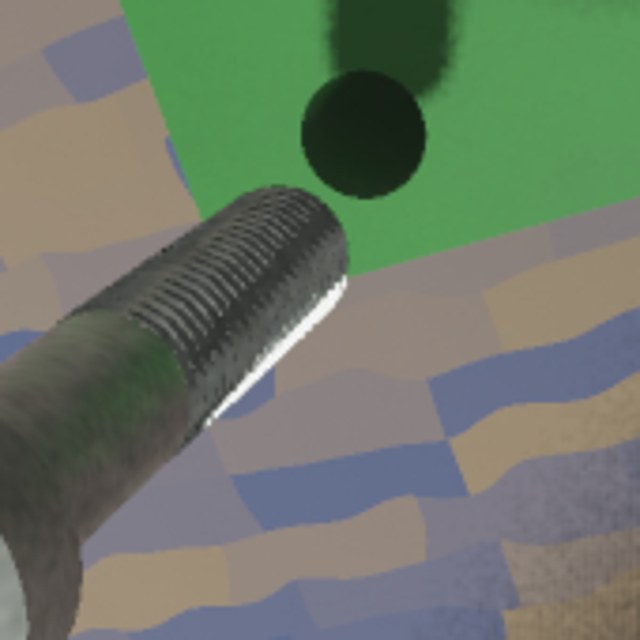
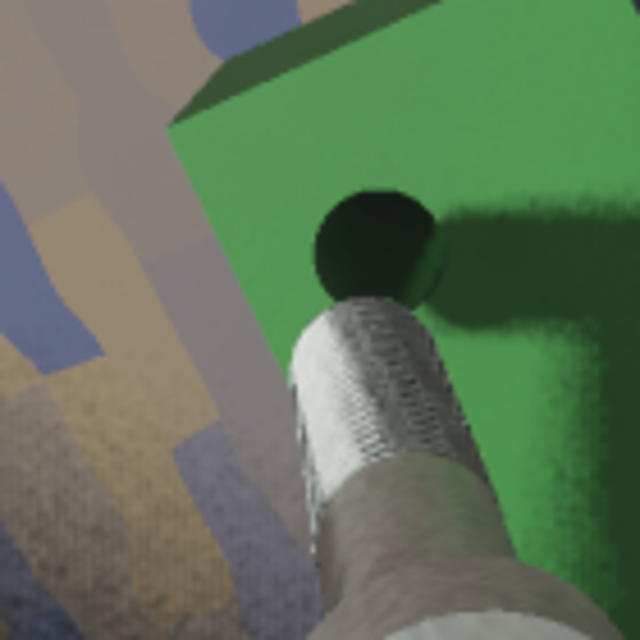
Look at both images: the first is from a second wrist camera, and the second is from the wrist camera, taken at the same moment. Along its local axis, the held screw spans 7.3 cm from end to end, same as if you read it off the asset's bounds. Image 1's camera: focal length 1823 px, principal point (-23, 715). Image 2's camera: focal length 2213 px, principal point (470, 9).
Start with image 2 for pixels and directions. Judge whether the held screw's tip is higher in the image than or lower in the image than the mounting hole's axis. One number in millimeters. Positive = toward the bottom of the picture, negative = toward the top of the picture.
2.4

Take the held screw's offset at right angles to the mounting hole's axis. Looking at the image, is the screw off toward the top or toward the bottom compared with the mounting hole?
It's off toward the bottom of the image.
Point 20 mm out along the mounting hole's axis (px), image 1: (295, 207)
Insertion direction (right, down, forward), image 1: [0.44, -0.54, 0.72]
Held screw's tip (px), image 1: (281, 255)
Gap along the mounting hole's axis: 30.8 mm

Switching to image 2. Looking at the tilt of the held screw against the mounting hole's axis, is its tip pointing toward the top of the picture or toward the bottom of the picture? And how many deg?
1° up
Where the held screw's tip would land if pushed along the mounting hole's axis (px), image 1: (387, 138)
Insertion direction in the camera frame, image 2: [0.00, -0.10, 0.99]
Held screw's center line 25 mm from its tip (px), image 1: (177, 340)
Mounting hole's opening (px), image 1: (362, 136)
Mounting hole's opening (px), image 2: (379, 254)

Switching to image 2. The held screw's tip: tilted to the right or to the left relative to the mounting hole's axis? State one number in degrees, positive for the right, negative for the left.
-7

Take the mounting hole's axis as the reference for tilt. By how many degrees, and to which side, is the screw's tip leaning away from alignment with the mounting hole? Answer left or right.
7 degrees, left
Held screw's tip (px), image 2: (364, 367)
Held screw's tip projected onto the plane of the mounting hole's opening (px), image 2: (380, 279)
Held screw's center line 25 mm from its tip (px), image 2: (392, 471)
